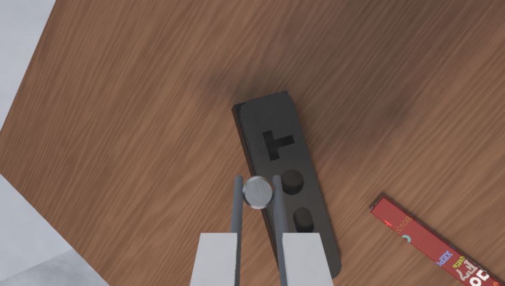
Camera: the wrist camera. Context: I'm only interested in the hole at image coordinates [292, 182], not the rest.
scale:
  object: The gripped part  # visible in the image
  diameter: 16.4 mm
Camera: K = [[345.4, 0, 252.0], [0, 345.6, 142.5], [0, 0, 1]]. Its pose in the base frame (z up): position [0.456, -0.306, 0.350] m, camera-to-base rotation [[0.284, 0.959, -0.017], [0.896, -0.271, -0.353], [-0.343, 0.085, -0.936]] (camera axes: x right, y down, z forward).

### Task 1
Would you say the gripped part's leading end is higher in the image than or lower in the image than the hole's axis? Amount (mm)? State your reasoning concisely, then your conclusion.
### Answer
Tip at [257, 188], hole at [292, 182]
Gap along the axis ≈ 40.8 mm
Pushed straight in, it lands at [247, 185]
Its miss has a component of 2.9 px down in the image
Scale that way ≈ 1.36 px/mm
Offset = 2.9 / 1.36 = 2.1 mm
Answer: lower, 2.1 mm
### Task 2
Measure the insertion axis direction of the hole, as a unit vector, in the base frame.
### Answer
[0.00, -0.52, -0.86]
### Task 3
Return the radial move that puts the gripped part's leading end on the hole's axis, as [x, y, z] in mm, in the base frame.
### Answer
[7.7, 28.3, -17.1]
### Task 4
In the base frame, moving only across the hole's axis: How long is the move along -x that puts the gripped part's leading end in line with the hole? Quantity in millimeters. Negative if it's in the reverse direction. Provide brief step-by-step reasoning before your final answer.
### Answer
Move right ≈ 33.9 mm, along [0.29, 0.82, -0.50]
Move down in the image ≈ -2.1 mm, along [0.96, -0.25, 0.15]
x: 33.9 × 0.29 + -2.1 × 0.96 = 7.8 mm
Answer: -7.8
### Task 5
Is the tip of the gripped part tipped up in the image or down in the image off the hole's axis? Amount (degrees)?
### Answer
down, 1°
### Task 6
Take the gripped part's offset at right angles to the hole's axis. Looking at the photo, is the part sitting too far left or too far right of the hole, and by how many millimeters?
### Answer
Too far left, 33.9 mm
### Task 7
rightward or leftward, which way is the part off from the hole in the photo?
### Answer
leftward
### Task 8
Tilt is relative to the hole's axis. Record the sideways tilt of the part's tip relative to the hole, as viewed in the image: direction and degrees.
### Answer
Right, 10°
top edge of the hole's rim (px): [291, 169]
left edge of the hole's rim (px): [279, 182]
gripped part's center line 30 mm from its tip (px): [258, 191]
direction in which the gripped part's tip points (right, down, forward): [0.00, 0.08, 1.00]
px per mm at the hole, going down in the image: 1.3
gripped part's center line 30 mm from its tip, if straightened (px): [267, 192]
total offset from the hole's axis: 34.0 mm
